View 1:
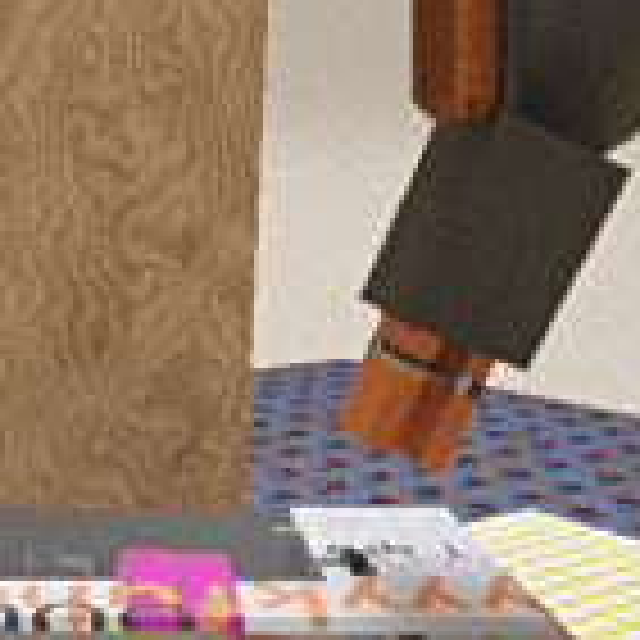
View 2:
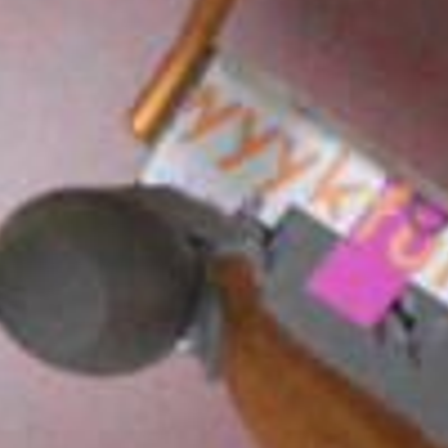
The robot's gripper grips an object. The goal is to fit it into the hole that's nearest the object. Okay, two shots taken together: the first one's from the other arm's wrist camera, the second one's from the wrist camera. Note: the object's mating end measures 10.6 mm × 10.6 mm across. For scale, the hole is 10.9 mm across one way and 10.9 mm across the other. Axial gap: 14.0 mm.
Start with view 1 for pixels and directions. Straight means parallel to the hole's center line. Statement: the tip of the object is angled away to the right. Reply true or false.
false

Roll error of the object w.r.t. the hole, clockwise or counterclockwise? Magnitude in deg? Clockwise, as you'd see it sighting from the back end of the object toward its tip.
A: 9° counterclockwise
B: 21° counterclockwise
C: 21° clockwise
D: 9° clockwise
A

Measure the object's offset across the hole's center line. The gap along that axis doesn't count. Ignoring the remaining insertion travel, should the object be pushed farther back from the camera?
No.

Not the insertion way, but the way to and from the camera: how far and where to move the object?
2.7 mm closer to the camera

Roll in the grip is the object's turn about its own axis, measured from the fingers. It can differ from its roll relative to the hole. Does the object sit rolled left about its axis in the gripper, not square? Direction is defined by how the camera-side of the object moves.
yes
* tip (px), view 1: (386, 446)
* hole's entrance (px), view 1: (327, 562)
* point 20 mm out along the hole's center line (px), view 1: (338, 398)
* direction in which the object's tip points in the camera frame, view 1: [-0.37, 0.88, 0.31]
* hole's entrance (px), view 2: (258, 233)
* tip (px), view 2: (221, 245)
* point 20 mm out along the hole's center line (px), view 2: (261, 272)
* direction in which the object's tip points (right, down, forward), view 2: [0.36, -0.03, 0.93]
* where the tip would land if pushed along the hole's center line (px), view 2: (222, 219)
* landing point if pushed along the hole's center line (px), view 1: (377, 558)

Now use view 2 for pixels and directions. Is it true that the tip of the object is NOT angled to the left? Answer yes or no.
yes

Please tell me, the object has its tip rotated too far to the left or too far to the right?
Too far to the right.
